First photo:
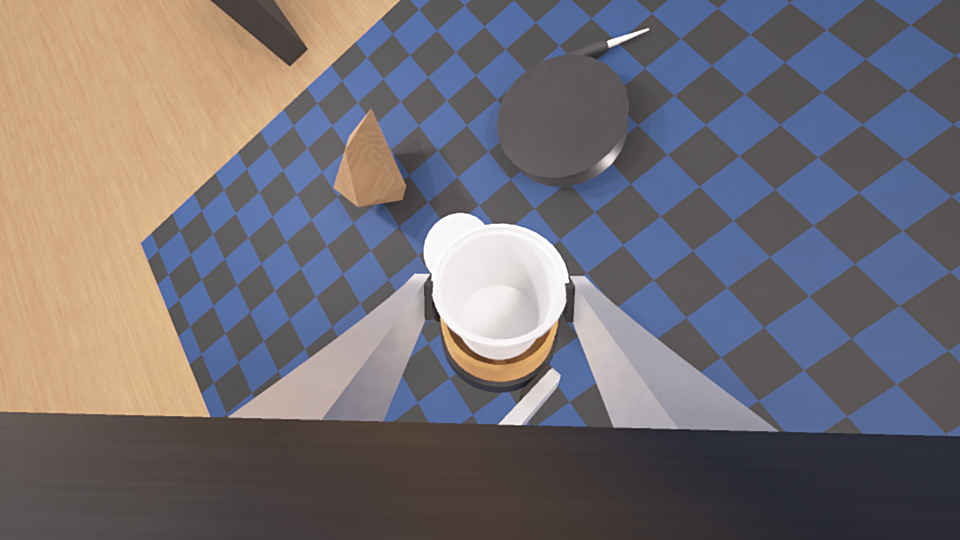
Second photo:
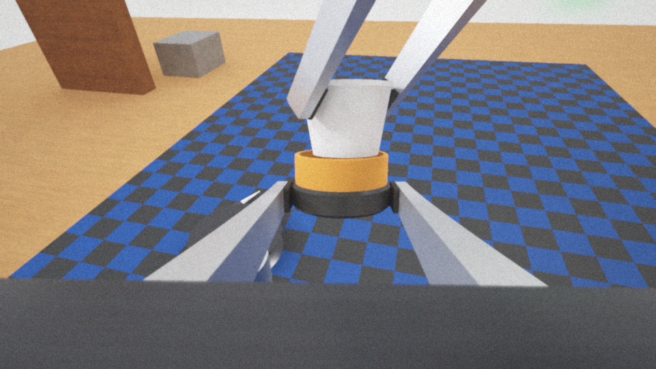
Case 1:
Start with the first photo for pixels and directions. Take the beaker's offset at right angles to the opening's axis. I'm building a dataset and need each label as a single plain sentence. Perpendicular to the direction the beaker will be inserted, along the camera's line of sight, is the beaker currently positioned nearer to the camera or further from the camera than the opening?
It is positioned nearer to the camera.
